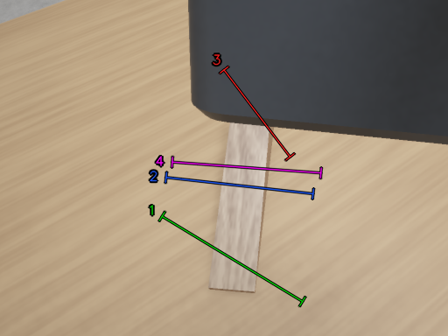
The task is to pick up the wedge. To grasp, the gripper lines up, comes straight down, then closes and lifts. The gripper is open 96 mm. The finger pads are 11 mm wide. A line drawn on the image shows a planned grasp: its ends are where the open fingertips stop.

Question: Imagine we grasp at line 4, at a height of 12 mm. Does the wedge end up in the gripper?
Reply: Yes
